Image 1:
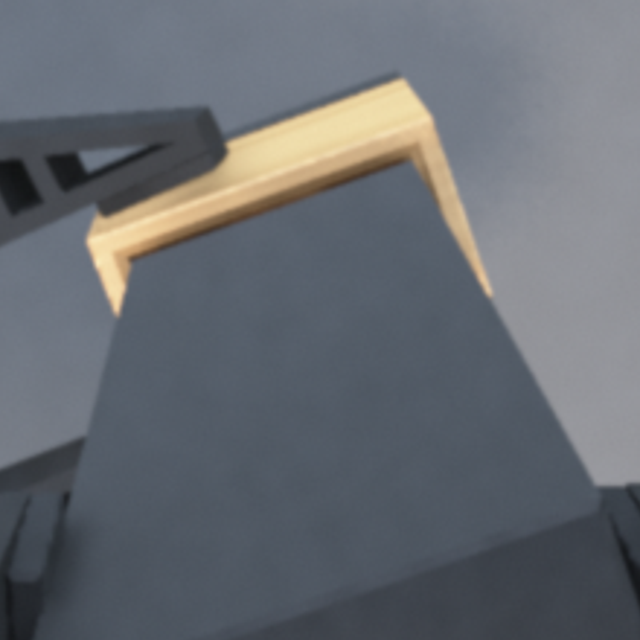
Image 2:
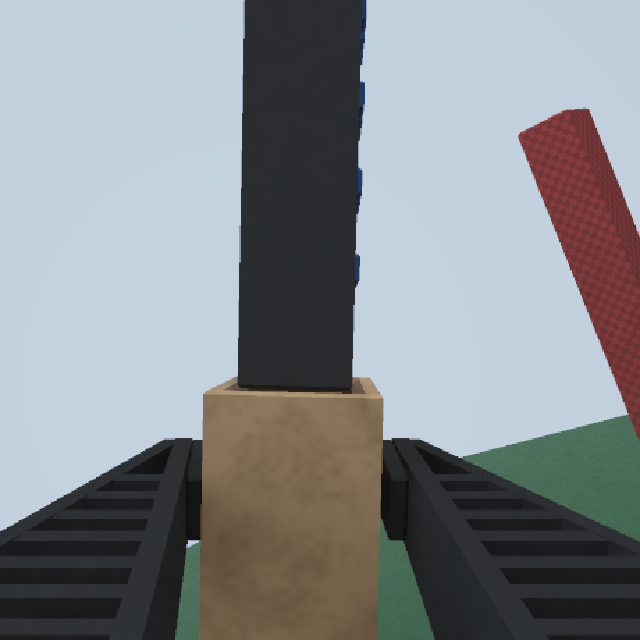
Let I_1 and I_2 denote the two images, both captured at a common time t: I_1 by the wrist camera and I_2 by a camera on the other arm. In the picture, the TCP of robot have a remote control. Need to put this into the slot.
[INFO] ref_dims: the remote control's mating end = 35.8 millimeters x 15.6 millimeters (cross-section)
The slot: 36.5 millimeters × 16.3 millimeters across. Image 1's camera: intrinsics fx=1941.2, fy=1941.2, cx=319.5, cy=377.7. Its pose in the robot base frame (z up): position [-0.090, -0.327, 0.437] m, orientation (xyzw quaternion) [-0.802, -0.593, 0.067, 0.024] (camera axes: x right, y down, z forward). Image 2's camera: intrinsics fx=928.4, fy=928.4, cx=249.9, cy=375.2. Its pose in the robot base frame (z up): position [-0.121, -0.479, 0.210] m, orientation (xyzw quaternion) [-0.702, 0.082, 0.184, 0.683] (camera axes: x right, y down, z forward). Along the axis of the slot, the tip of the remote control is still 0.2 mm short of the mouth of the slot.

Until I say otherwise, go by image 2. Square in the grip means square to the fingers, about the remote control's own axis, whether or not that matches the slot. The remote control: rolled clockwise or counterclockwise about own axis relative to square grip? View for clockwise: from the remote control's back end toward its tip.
Counterclockwise

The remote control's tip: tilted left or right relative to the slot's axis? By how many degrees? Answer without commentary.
0 degrees

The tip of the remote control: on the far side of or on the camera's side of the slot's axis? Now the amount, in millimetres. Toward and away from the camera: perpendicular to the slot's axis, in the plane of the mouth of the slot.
Far side, 0.2 mm
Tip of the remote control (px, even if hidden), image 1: [293, 269]
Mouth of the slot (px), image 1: [291, 270]
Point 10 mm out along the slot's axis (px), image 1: [293, 287]
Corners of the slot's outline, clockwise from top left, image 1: [126, 259], [411, 155], [454, 280], [174, 381]
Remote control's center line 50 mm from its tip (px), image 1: [307, 378]
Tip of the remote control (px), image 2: [299, 382]
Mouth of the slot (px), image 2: [299, 383]
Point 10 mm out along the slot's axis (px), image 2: [300, 318]
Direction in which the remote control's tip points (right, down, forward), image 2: [-0.02, 1.00, 0.06]
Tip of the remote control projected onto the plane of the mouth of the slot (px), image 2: [299, 383]
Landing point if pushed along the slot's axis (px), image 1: [293, 269]
